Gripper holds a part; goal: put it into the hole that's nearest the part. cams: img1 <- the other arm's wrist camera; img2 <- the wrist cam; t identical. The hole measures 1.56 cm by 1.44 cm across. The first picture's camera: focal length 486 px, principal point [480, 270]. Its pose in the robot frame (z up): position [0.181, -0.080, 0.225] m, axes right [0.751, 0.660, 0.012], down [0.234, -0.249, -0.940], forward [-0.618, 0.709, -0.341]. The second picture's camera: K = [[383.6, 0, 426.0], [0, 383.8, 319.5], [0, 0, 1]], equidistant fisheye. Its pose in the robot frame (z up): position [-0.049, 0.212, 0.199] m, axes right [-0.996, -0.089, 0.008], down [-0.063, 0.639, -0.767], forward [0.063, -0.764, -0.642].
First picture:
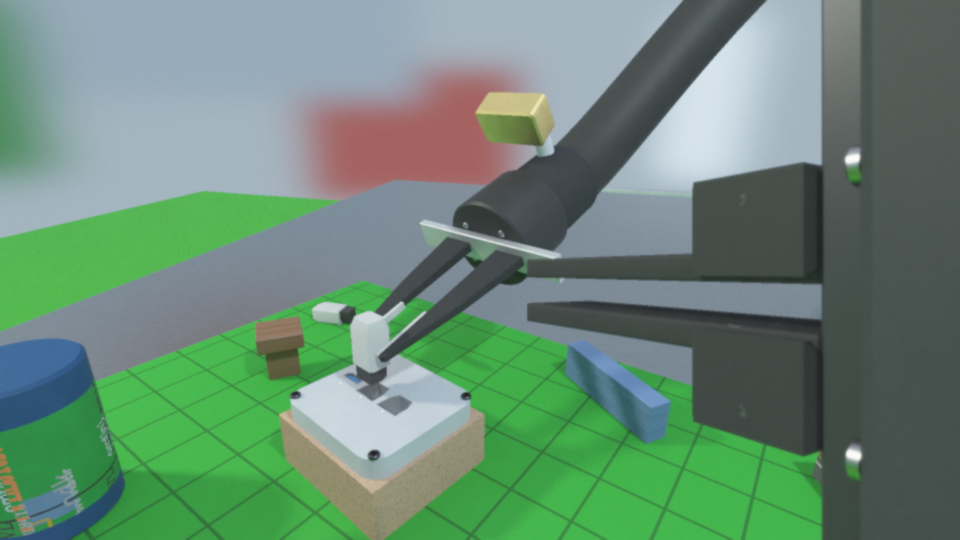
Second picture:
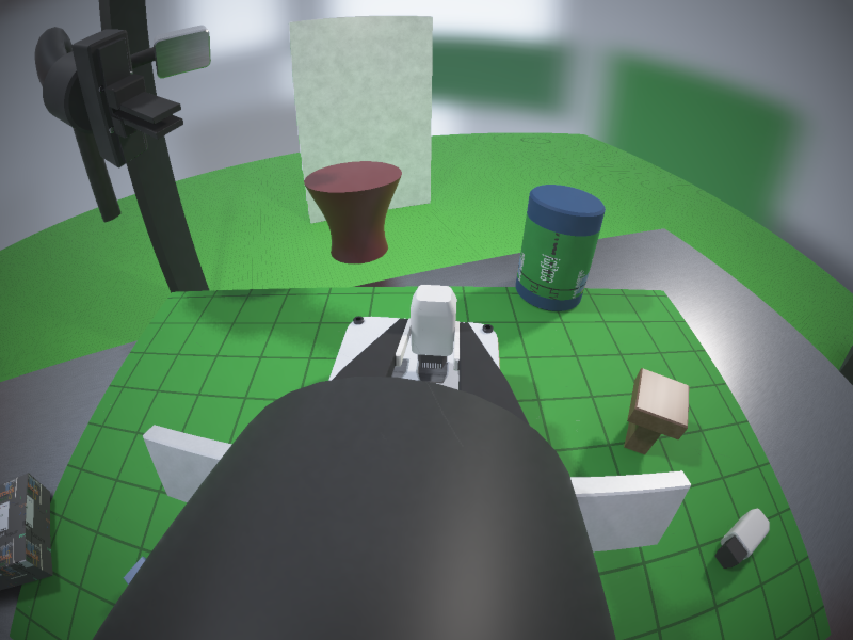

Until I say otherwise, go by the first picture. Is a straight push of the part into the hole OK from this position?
Yes. It's lined up and straight, so push it straight in.

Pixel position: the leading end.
[373, 377]

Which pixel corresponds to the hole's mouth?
[374, 390]

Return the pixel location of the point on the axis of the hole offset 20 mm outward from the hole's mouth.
[372, 362]

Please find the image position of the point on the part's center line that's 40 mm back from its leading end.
[368, 319]

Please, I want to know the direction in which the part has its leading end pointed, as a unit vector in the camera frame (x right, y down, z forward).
[-0.01, 0.94, 0.34]

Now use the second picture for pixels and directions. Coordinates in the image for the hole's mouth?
[432, 371]

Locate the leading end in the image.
[432, 358]

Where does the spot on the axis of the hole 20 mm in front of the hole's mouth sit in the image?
[433, 344]

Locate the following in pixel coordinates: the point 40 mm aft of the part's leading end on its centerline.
[434, 295]

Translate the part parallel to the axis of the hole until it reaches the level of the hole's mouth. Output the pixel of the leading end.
[432, 371]

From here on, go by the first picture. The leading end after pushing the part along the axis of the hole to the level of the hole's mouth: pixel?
[374, 390]

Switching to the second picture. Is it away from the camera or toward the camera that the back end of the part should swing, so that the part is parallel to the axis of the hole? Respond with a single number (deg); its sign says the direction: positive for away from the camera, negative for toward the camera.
0
